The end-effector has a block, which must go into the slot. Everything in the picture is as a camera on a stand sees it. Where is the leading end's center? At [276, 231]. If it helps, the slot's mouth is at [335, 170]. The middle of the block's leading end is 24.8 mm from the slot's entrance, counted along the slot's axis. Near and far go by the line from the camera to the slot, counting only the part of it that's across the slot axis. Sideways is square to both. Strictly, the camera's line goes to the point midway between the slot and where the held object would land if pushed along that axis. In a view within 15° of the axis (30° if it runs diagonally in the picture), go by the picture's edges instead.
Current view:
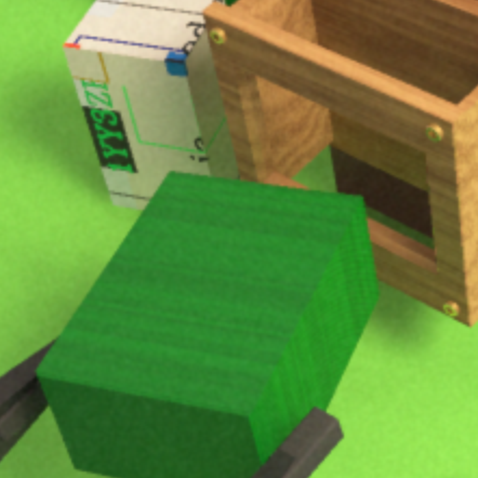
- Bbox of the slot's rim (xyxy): [239, 73, 431, 267]
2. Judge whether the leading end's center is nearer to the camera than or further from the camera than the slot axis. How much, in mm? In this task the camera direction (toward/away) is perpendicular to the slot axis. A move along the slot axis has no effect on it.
1.5 mm further
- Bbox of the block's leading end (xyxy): [174, 171, 377, 291]
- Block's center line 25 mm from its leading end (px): [238, 298]
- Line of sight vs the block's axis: 49°
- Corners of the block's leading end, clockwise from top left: [174, 171], [361, 196], [377, 291], [199, 263]
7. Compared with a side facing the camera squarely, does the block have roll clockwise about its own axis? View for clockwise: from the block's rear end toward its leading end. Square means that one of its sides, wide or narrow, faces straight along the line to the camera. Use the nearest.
No
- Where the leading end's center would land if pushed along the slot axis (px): [336, 175]
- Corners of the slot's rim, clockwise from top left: [239, 73], [419, 156], [431, 267], [263, 182]
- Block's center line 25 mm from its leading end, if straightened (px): [212, 292]
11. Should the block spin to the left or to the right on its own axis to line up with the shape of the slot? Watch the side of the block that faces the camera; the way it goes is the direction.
Right
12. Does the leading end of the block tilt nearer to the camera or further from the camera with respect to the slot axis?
Further
